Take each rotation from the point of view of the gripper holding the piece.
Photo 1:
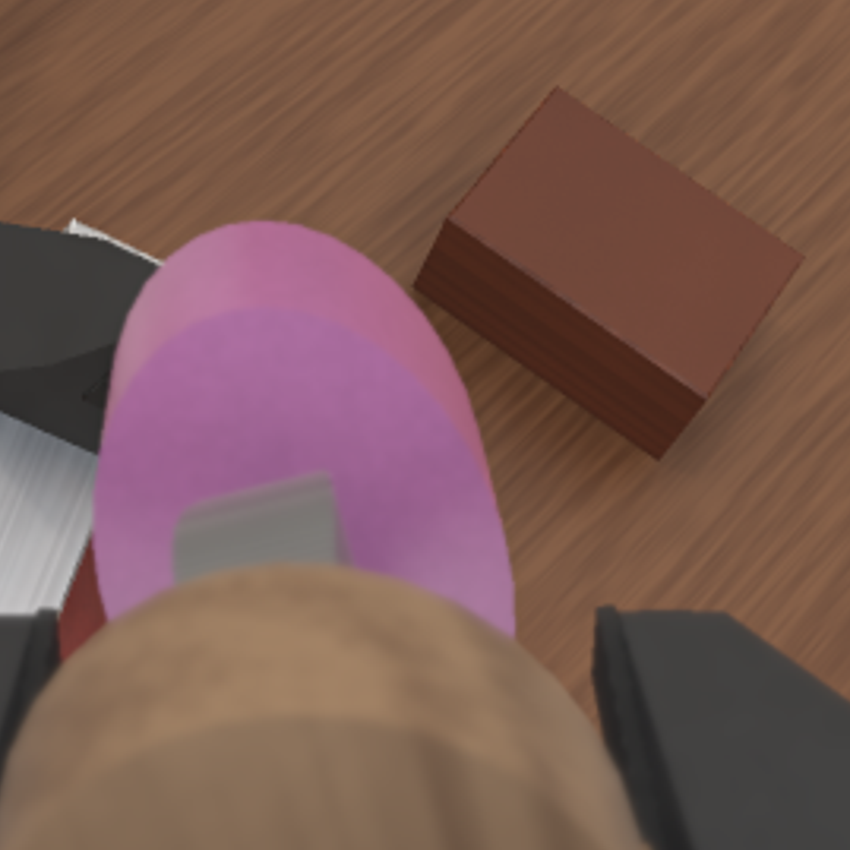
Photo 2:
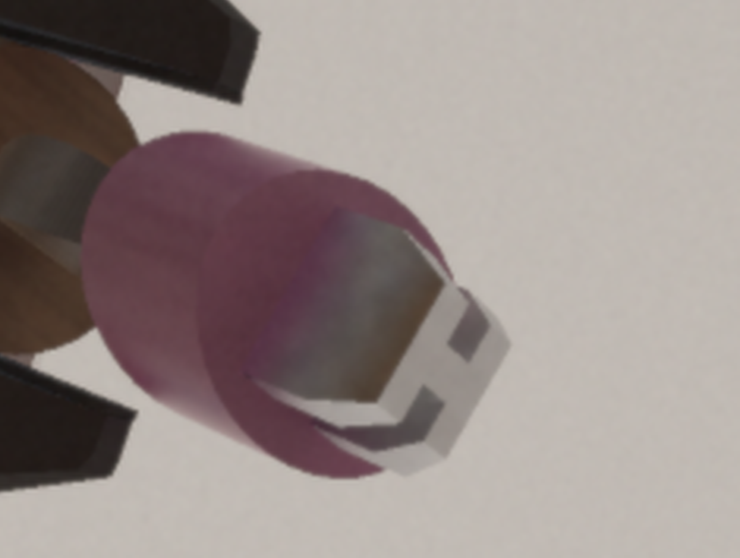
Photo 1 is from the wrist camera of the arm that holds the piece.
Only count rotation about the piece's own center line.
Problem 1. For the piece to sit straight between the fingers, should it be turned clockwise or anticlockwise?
clockwise
